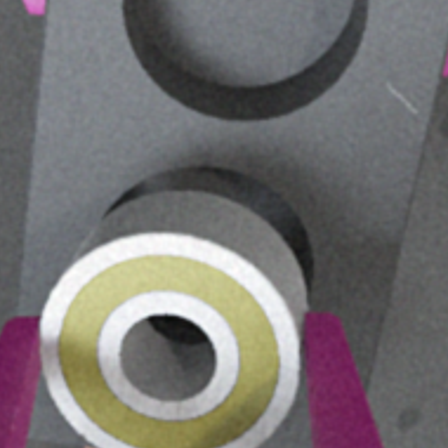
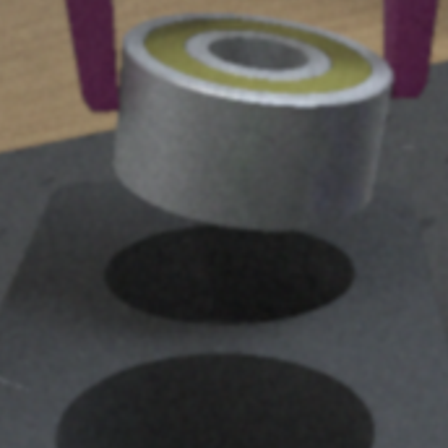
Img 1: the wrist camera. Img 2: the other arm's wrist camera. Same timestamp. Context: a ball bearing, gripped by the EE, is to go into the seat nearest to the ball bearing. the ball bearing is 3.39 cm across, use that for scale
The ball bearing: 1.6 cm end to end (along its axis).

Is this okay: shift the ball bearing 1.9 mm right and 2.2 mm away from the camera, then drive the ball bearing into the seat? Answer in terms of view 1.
Not yet. Swing the ball bearing's back end 7.0° right and 3.8° away from the camera, pivoting on its leading end. Then make that move, and guide it straight in.
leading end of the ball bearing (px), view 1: (186, 303)
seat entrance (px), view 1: (201, 269)
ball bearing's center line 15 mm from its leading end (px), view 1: (169, 353)
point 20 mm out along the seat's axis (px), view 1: (198, 337)
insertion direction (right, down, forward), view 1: [-0.01, -0.38, 0.92]
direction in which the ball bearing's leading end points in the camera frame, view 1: [0.10, -0.31, 0.94]
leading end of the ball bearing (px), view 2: (243, 173)
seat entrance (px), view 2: (230, 269)
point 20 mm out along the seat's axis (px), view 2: (227, 129)
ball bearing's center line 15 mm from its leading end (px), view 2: (257, 62)
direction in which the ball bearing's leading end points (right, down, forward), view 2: [-0.13, 0.86, 0.49]
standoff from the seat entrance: 14.7 mm
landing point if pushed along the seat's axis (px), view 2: (244, 276)
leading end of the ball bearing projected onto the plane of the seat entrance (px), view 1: (190, 256)
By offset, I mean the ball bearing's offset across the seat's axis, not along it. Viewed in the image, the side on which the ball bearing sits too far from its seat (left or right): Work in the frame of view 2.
Right
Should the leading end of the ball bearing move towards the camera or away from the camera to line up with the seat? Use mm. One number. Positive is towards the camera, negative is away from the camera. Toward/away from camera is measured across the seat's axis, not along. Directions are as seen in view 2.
-2.1
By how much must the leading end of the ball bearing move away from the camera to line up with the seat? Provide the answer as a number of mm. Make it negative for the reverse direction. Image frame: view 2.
2.1
